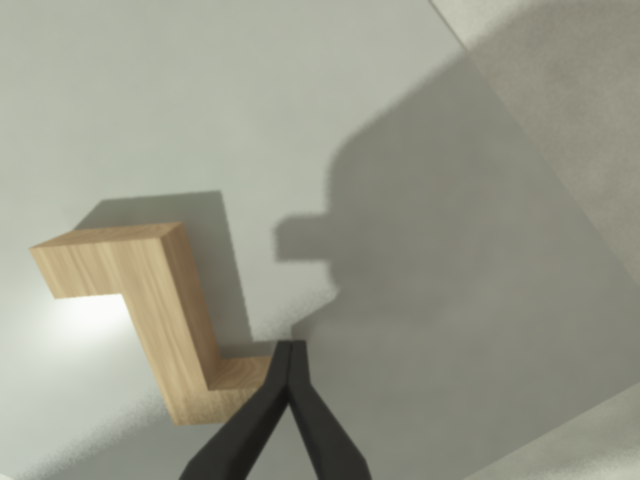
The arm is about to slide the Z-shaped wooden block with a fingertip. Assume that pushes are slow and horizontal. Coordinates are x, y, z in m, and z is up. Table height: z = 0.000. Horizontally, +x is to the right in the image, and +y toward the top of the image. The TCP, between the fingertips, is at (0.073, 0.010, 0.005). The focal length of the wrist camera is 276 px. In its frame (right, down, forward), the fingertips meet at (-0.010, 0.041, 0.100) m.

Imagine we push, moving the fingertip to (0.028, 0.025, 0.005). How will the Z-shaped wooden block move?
It slides along with almost no turn.

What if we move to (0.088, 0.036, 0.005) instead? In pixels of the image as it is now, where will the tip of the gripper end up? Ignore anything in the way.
(335, 291)

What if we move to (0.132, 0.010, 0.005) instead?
(453, 351)

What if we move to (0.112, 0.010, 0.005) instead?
(399, 351)

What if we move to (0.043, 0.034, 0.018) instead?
(178, 321)

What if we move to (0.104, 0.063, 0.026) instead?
(417, 236)

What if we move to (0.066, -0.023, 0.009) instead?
(276, 426)
